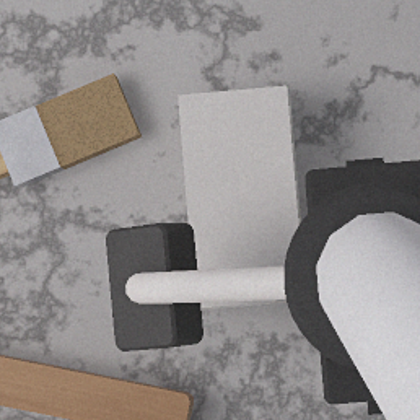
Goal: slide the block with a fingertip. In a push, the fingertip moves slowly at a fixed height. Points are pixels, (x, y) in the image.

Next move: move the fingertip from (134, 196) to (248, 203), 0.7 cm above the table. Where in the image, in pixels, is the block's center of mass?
(244, 200)

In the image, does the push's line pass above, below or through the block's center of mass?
Through it

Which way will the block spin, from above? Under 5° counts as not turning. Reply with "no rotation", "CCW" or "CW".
no rotation
